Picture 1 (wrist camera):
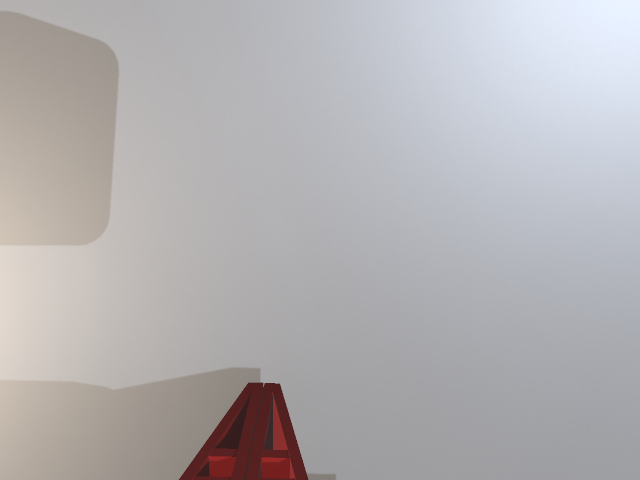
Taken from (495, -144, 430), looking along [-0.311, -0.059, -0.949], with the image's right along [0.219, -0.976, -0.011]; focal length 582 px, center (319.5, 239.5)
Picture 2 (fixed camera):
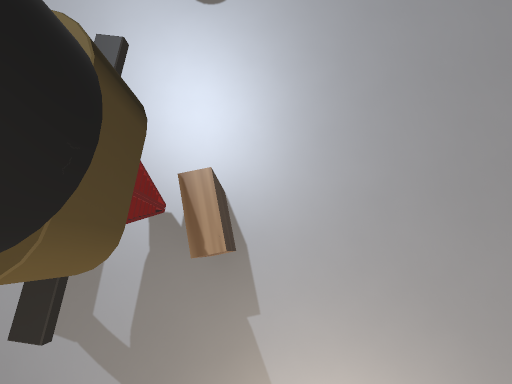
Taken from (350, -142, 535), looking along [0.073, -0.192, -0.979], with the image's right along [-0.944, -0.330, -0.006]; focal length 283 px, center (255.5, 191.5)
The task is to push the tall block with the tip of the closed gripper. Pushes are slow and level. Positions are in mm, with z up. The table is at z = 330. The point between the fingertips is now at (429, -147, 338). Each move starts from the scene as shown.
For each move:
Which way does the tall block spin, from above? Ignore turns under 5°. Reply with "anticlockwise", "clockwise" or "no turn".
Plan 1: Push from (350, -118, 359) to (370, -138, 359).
no turn
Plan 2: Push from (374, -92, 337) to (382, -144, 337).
no turn
